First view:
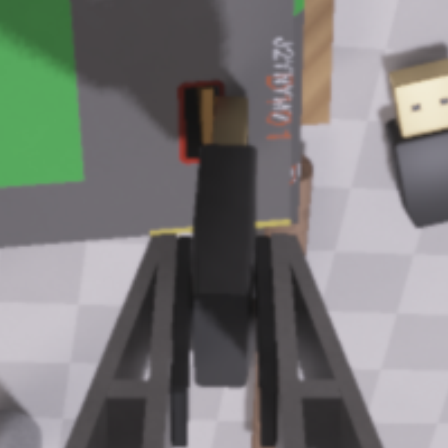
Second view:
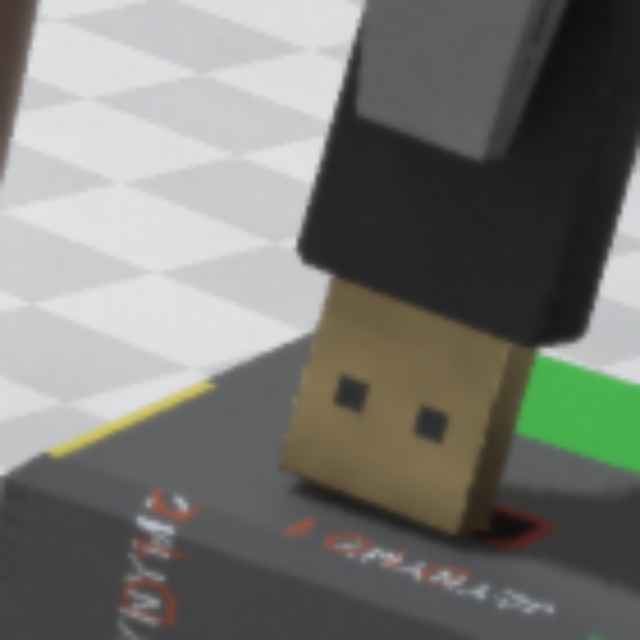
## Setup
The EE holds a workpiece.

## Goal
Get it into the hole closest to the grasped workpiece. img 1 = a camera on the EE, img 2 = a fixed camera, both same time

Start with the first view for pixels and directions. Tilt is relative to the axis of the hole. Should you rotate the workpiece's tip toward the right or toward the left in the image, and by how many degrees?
Toward the left, 8°
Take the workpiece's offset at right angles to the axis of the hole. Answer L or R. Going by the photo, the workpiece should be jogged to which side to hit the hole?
L
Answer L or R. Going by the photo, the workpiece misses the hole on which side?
R
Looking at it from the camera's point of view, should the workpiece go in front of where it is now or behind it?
front
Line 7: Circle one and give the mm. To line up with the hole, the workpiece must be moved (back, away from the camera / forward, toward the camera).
Forward, toward the camera, 1.9 mm
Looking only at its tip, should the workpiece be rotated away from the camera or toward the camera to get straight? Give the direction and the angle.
Toward the camera, 3°
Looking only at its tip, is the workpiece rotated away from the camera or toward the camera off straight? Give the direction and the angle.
Away from the camera, 3°
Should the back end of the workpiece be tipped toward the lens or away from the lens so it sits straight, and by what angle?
Away from the lens, 3°
